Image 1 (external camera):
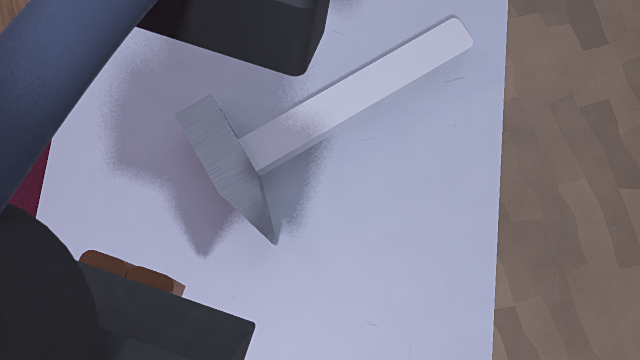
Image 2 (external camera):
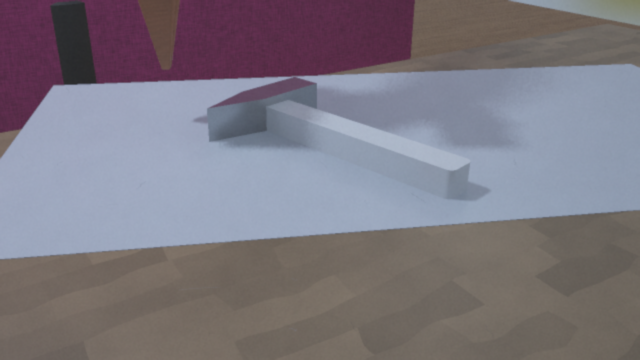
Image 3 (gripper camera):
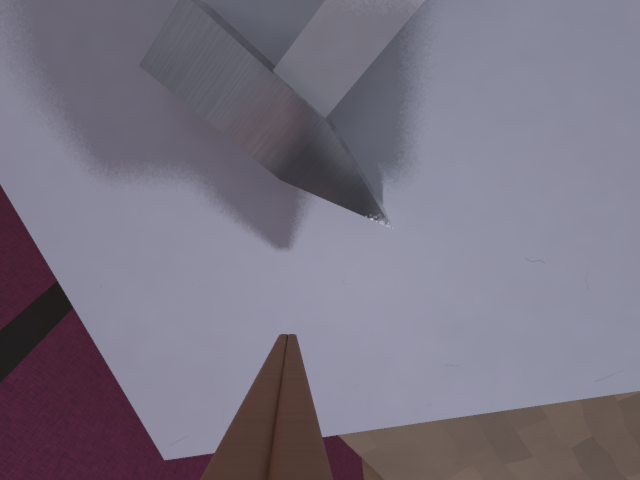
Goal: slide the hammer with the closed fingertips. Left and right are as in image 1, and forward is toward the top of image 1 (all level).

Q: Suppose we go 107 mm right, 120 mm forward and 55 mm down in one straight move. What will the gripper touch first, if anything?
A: The hammer
